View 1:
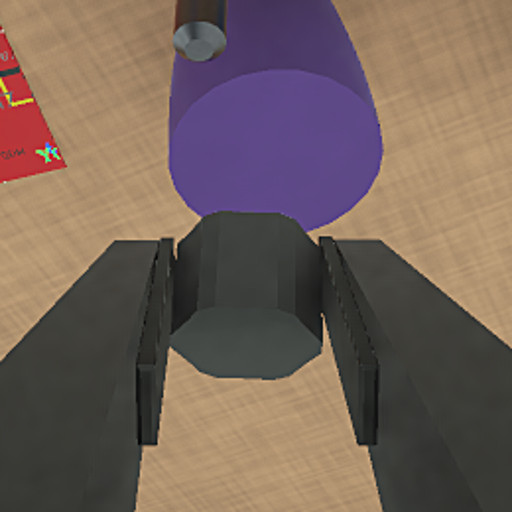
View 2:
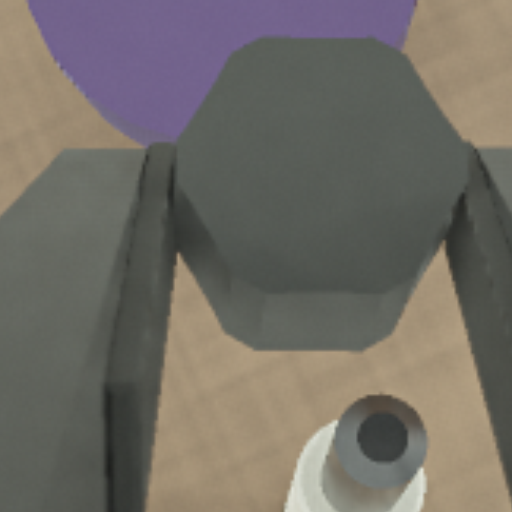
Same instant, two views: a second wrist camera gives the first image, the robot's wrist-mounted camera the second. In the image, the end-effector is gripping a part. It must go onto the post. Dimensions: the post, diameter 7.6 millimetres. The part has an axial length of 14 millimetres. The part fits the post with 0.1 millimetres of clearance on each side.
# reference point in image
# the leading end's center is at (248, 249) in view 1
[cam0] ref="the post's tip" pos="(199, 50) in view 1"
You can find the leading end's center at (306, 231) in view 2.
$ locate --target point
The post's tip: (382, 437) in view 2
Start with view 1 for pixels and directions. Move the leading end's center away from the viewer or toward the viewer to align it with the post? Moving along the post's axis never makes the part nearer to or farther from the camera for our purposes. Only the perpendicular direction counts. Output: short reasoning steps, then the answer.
Leading end at (248, 249), post at (199, 50)
Gap along the axis ≈ 27.6 mm
Pushed straight on, it lands at (249, 101)
Its miss has a component of 49.3 px away from the viewer
Scale that way ≈ 5.15 px/mm
Offset = 49.3 / 5.15 = 9.6 mm
Answer: toward
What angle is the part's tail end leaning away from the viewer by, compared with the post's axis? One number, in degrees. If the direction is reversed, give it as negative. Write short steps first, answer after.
If it were straight, the part would be seen about 52° from end-on
It's seen about 55° from end-on
Its tail end leans 55 - 52 = 3° away from the viewer, so its leading end points toward the viewer
Answer: 3
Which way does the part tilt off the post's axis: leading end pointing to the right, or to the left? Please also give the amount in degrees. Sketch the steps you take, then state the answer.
Leading end at (248, 249)
10 mm back along its center line: (246, 317)
If it were straight, that would be at (248, 314)
The difference has a component of 2.0 px to the left
At about 8.18 px/mm, that's 2.0 / 8.18 = 0.2 mm
Its tail end leans asin(0.2 / 10) = 1° that way, so its leading end points to the right
Answer: 1° right
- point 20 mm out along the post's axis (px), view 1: (193, 154)
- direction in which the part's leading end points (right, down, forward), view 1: [0.06, -0.77, 0.64]
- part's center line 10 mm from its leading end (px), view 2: (317, 182)
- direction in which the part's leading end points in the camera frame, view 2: [-0.03, 0.43, 0.90]
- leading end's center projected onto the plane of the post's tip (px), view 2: (291, 317)
